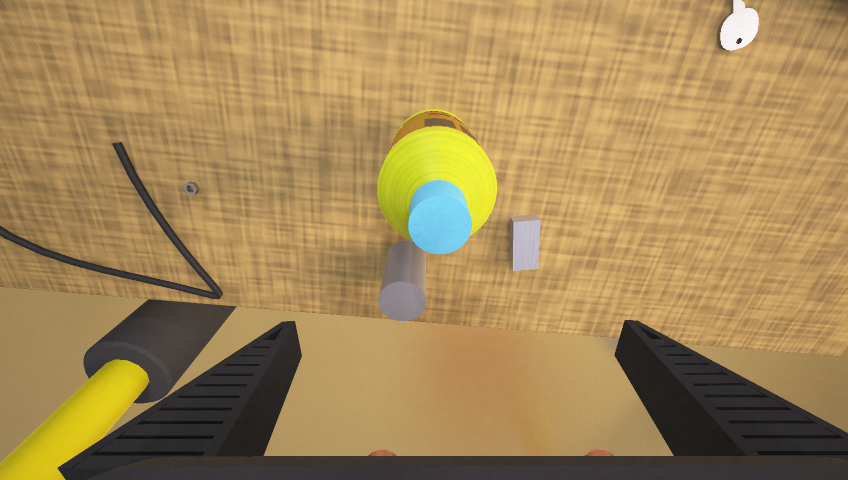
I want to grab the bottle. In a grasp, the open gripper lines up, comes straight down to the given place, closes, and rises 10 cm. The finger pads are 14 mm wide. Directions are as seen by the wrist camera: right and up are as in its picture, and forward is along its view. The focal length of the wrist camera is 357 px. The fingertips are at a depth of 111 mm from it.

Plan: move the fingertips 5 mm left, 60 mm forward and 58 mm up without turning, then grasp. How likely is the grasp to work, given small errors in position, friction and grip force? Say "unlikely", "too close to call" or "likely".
too close to call

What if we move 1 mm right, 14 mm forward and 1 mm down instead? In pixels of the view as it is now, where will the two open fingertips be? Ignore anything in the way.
(313, 330) and (599, 329)

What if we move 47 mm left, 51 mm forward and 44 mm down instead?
(235, 403) and (455, 403)

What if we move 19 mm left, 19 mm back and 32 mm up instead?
(197, 237) and (585, 236)

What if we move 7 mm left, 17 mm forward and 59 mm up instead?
(296, 162) and (573, 161)
